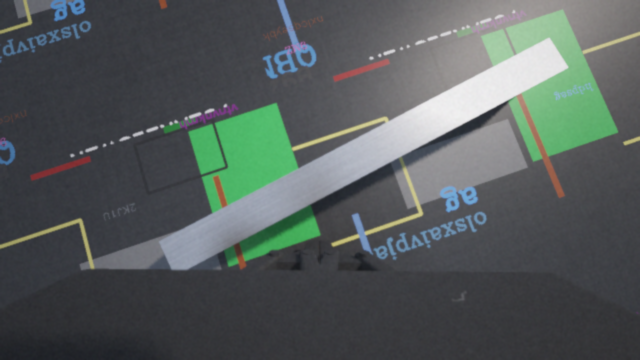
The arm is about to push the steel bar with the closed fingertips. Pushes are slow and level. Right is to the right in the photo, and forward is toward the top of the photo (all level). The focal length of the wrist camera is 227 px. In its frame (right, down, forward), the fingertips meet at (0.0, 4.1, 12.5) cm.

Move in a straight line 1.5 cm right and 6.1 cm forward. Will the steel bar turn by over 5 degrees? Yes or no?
Yes
